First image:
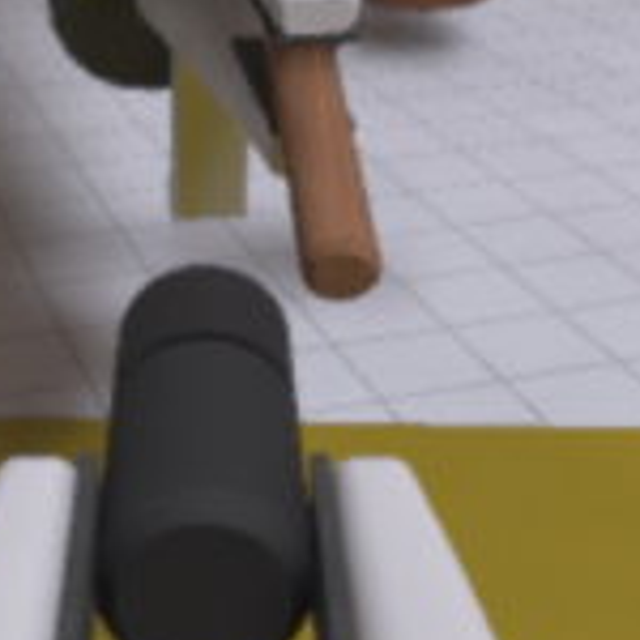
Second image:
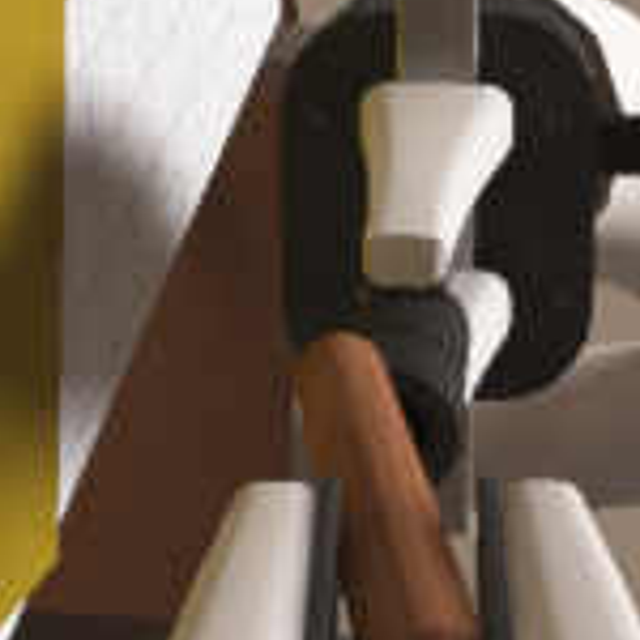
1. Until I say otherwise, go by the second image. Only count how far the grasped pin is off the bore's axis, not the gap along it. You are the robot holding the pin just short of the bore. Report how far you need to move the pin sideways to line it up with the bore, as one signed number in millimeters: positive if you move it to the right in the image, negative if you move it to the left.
+7.2 mm
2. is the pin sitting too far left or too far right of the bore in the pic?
too far left
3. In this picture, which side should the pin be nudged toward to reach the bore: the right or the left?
It should be nudged toward the right.
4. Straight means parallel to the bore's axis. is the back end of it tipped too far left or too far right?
right
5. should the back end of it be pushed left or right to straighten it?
left
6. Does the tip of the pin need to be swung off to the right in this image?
Yes.
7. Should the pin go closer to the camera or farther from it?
Farther
